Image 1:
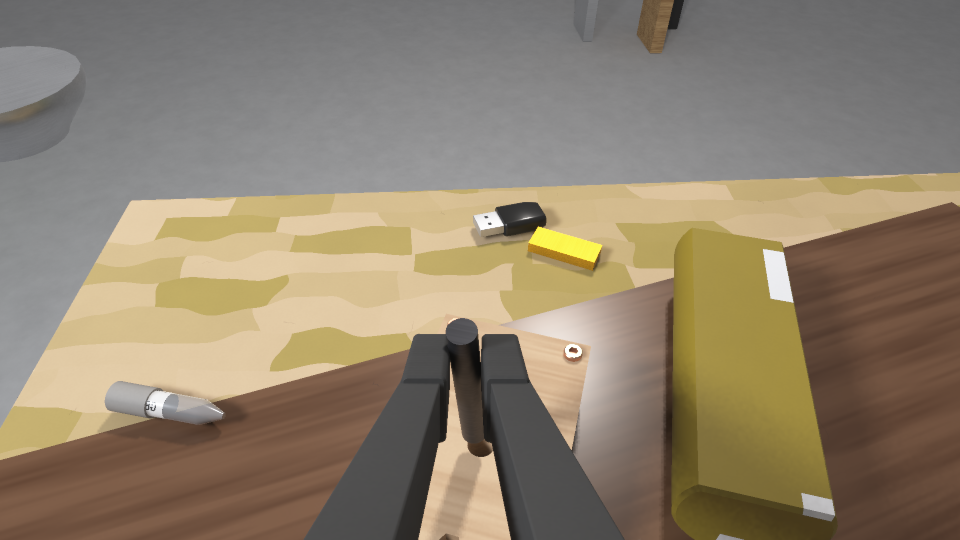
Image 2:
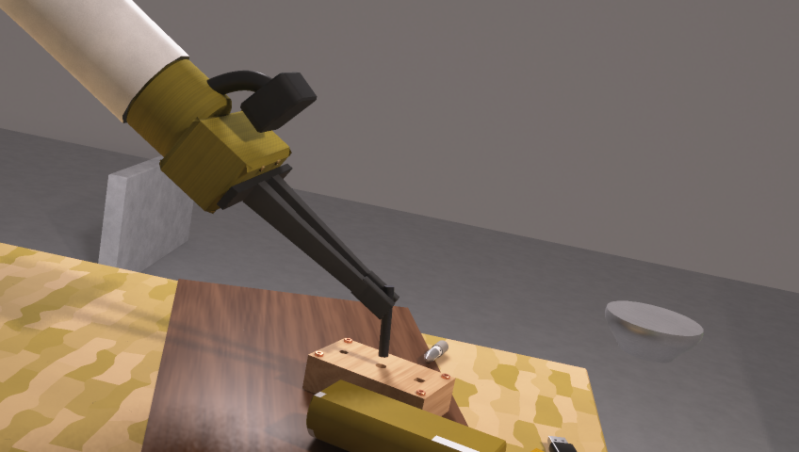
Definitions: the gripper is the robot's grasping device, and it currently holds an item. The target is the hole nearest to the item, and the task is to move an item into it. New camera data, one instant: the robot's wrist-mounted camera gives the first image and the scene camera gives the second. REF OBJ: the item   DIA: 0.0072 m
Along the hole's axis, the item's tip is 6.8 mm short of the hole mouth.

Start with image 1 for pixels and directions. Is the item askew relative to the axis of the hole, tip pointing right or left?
right
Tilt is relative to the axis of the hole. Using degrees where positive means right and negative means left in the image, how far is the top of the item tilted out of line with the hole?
-4°
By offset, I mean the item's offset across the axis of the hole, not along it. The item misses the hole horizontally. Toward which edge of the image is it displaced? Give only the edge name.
left
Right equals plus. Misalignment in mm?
-2.1 mm
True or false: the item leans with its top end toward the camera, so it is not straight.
True
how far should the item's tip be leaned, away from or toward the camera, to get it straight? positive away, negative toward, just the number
-7°
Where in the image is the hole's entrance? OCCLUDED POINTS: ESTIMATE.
(480, 444)
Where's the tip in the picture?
(474, 431)
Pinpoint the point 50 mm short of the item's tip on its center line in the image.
(461, 332)
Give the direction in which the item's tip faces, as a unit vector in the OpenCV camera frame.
[0.05, 0.65, 0.76]
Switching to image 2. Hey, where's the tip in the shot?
(383, 356)
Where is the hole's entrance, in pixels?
(380, 365)
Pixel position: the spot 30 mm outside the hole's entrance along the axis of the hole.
(388, 326)
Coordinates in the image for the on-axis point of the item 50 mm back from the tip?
(389, 286)
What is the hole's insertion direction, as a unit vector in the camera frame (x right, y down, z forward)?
[-0.18, 0.96, 0.22]
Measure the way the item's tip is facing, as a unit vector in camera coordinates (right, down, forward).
[-0.09, 0.99, 0.14]
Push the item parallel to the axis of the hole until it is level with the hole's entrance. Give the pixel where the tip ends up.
(381, 365)
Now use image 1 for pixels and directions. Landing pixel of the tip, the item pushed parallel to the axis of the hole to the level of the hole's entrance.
(473, 444)
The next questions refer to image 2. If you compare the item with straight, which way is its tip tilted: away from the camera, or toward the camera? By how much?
Toward the camera, 5 degrees
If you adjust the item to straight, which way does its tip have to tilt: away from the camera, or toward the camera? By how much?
Away from the camera, 5 degrees
